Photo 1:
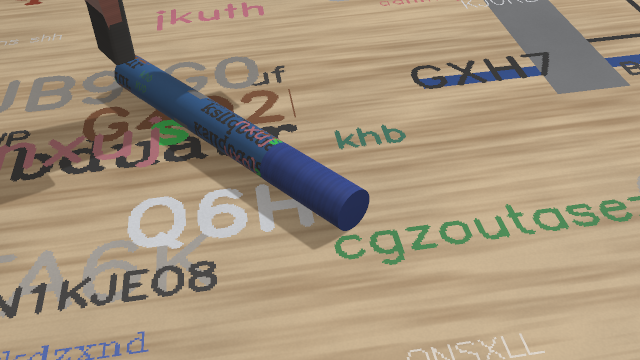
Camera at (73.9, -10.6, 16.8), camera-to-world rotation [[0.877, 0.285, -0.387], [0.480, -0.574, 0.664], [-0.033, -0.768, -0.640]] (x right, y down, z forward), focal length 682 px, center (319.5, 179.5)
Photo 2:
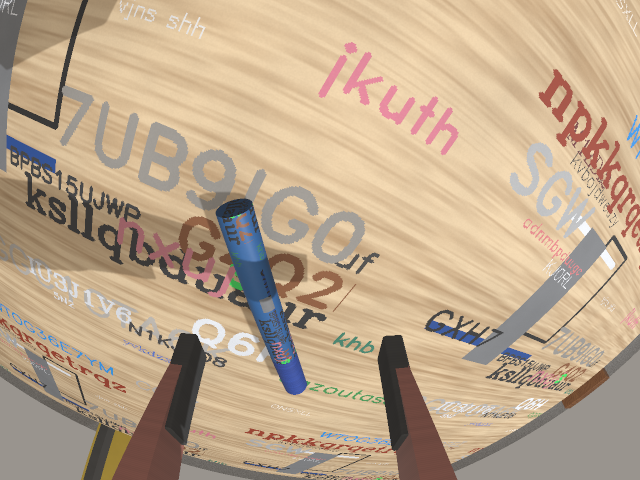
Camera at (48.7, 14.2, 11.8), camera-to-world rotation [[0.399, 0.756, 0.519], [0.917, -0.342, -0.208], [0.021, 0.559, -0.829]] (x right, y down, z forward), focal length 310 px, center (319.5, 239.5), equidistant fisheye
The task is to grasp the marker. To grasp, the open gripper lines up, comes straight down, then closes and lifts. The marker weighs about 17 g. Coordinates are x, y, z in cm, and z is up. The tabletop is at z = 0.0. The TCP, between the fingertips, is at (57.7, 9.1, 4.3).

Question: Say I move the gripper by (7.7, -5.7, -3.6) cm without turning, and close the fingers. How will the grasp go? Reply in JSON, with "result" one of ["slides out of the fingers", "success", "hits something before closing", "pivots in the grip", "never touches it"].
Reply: {"result": "success"}

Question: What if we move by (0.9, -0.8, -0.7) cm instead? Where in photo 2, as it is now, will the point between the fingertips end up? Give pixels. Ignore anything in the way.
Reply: (283, 352)

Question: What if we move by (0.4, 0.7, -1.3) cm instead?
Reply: (308, 327)

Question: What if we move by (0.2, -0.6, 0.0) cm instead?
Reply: (279, 355)

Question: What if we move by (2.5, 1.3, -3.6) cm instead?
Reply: (337, 315)

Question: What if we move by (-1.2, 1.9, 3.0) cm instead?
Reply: (323, 393)

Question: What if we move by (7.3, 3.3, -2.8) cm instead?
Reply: (397, 359)

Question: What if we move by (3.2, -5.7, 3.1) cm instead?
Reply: (216, 452)

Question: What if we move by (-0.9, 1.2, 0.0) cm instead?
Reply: (306, 329)
